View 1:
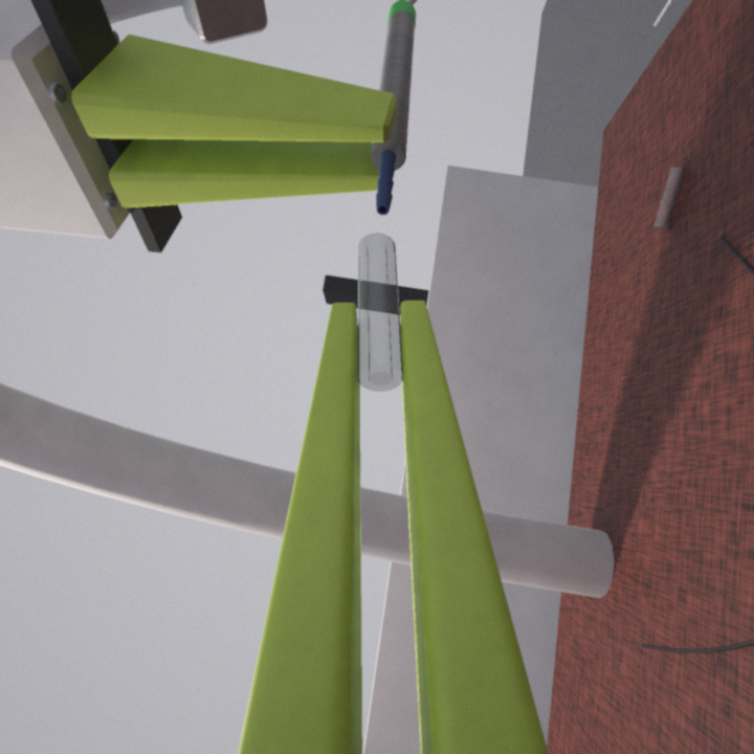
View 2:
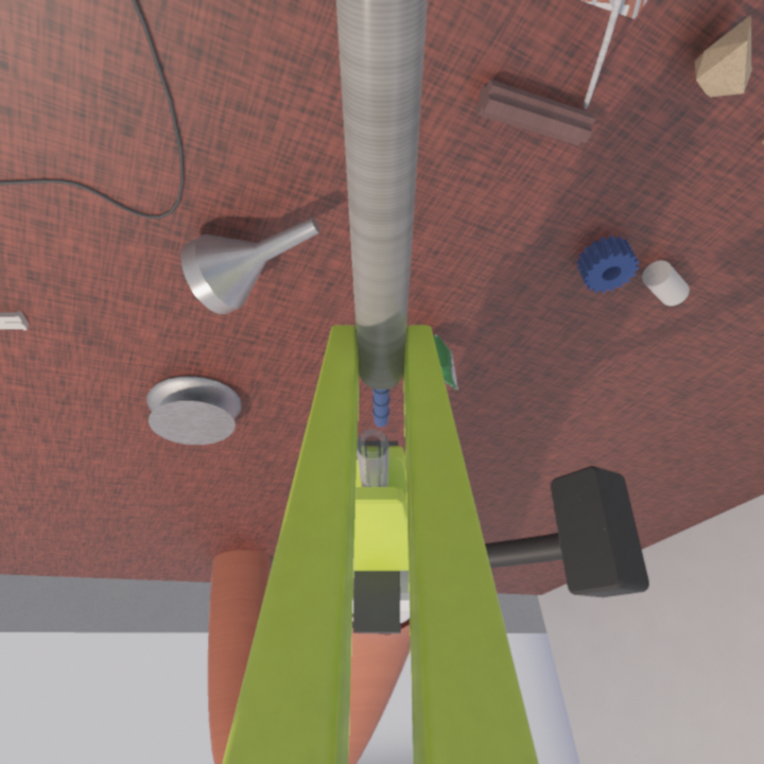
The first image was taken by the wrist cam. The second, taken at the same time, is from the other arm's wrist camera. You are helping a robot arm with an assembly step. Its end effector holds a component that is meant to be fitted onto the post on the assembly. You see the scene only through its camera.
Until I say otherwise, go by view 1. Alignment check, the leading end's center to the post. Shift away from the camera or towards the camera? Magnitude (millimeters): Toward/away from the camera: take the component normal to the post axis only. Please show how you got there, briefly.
View 1: leading end at [376, 247], post at [382, 209]
View 2: leading end at [372, 443], post at [381, 421]
Let g be the gap along the axis, d the offset away from view 1's camera, and s the offset to the right in view 1
s ≈ -0.6 mm
In view 1 it looks 9.1 mm out along the axis: 0.6 g + 0.8 d = 9.1
In view 2 it looks -2.4 mm across the axis (right is positive): -0.99 d - 0.1 s = -2.4
Solving: g = 11.9 mm, d = 2.5 mm
So: towards, 2.5 mm

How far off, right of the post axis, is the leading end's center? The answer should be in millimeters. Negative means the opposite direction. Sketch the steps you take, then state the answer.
Leading end at [376, 247], post at [382, 209]
Gap along the axis ≈ 11.8 mm
Pushed straight on, it lands at [379, 217]
Its miss has a component of 2.2 px left
Scale that way ≈ 3.83 px/mm
Offset = 2.2 / 3.83 = 0.6 mm
So: -0.6

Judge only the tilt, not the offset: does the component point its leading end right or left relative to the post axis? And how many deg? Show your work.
Leading end at [376, 247]
30 mm back along its center line: [379, 339]
If it were straight, that would be at [367, 339]
The difference has a component of 12.2 px right
At about 4.59 px/mm, that's 12.2 / 4.59 = 2.7 mm
Its tail end leans asin(2.7 / 30) = 5° that way, so its leading end points left
So: left, 5°
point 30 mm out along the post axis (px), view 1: [374, 293]
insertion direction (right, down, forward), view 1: [0.07, -0.81, 0.58]
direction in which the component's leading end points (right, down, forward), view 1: [-0.02, -0.81, 0.59]
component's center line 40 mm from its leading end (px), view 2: [374, 484]
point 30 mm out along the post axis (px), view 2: [381, 467]
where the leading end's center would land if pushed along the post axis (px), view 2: [372, 424]

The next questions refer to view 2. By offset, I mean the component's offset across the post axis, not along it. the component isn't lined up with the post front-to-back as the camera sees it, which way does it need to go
back, away from the camera

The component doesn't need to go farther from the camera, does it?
Yes, it does.
